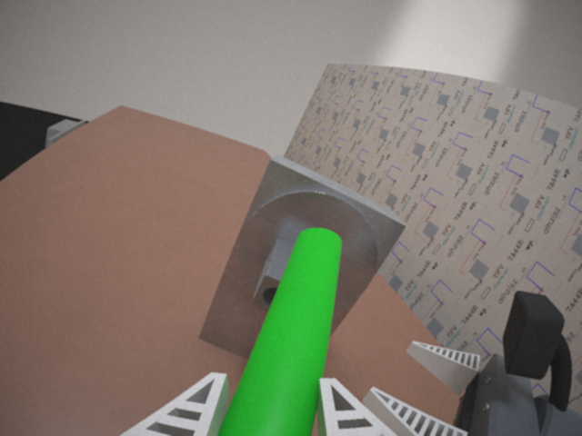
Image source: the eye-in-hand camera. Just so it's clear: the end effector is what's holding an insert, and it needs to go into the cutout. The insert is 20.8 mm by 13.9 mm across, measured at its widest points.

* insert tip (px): (319, 241)
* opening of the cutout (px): (282, 300)
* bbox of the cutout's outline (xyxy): [262, 287, 301, 313]
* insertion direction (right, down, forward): [0.09, -0.35, 0.93]
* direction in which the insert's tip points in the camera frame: [0.22, -0.45, 0.86]
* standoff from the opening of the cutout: 5.7 mm
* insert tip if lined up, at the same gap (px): (281, 307)
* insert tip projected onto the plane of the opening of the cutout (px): (319, 236)
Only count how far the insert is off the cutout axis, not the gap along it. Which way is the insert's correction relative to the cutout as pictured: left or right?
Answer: Left
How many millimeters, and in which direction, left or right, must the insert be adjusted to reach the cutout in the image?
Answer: 15.5 mm, left
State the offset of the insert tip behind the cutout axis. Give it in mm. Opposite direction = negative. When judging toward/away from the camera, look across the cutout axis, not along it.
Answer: -40.5
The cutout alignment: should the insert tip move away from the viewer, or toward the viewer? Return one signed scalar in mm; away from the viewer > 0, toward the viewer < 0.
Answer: 40.5
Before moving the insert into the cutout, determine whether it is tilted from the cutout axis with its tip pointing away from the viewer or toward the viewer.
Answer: toward
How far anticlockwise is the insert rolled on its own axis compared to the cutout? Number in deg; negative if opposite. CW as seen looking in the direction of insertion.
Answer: 23
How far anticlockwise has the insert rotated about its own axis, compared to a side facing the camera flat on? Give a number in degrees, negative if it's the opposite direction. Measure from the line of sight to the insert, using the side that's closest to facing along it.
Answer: 8
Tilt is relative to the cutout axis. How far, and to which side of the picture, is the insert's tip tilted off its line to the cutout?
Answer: 7° to the right
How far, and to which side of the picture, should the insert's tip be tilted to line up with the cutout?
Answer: 7° to the left
